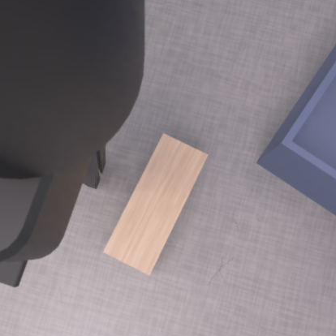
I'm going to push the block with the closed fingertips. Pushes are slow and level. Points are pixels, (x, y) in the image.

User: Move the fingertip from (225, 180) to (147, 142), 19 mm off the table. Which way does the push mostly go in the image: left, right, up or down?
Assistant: left

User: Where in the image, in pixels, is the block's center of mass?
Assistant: (155, 205)

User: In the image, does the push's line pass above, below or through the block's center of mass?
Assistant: Above it

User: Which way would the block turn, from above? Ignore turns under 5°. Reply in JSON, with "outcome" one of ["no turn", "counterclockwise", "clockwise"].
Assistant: {"outcome": "counterclockwise"}
